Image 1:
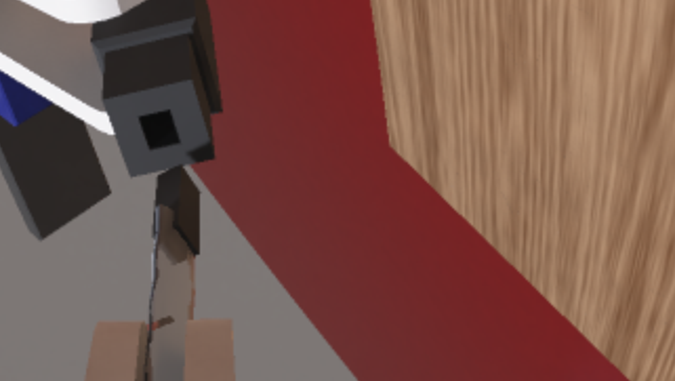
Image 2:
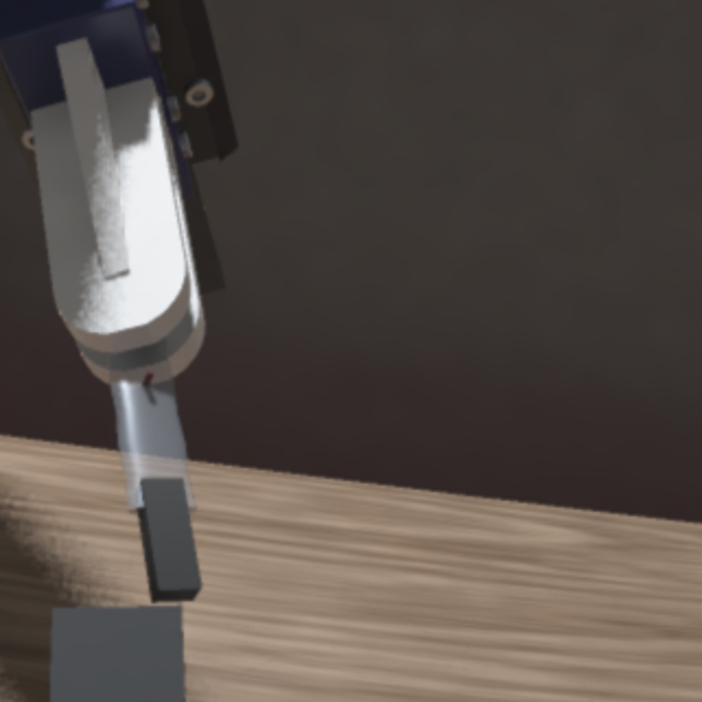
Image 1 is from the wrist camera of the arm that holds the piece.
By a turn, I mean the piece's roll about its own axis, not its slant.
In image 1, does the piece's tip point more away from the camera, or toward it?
away

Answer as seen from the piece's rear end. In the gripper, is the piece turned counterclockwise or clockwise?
counterclockwise
